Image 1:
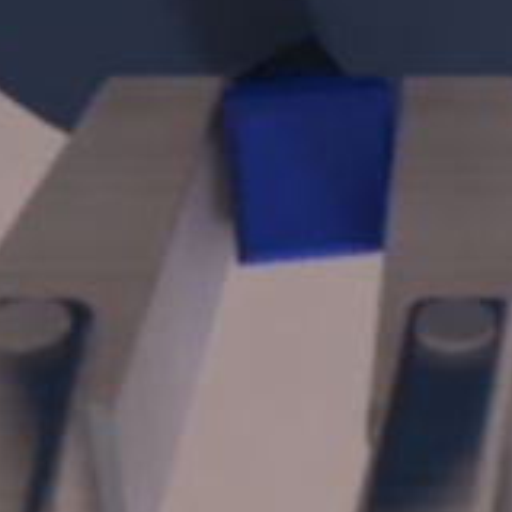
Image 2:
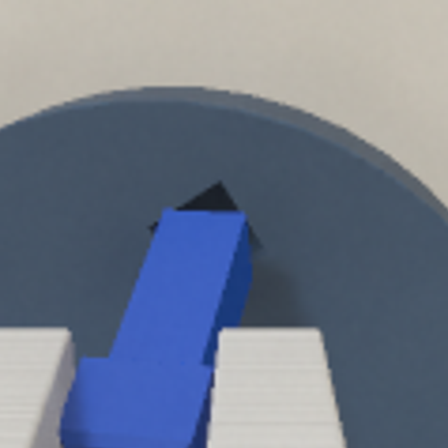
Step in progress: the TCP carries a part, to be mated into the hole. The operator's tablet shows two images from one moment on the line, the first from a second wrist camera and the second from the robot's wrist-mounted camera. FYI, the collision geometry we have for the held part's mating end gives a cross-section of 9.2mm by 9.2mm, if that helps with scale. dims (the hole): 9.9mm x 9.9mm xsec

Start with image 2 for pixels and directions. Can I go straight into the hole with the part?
Not yet. Swing the part's back end 7.1° right and 28.5° up in the image, pivoting on its leading end. Turn it 32.5° counterclockwise, as seen from its back end. Shift the part 0.6 mm left. Then guide it straight in.
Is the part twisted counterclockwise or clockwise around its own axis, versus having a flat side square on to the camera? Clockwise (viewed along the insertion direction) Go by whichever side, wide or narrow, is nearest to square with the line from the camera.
counterclockwise
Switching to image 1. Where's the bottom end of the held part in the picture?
[293, 117]
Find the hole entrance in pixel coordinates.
[300, 90]
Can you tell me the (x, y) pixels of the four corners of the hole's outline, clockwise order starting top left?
[230, 80], [311, 33], [369, 100], [291, 144]
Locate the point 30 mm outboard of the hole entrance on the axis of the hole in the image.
[284, 295]
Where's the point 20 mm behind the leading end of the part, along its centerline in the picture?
[304, 147]
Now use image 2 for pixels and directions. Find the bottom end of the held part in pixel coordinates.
[209, 243]
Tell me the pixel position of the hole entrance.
[207, 240]
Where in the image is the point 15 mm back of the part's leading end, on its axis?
[178, 336]
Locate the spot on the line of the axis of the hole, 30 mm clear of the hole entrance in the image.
[173, 302]
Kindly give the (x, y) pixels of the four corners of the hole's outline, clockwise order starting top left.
[148, 227], [220, 180], [267, 253], [195, 298]
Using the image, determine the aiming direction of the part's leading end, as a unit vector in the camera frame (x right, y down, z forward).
[0.17, -0.71, 0.69]
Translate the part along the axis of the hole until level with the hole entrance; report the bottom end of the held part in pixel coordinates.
[212, 237]
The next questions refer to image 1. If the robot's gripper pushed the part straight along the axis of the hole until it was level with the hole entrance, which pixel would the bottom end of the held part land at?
[295, 93]
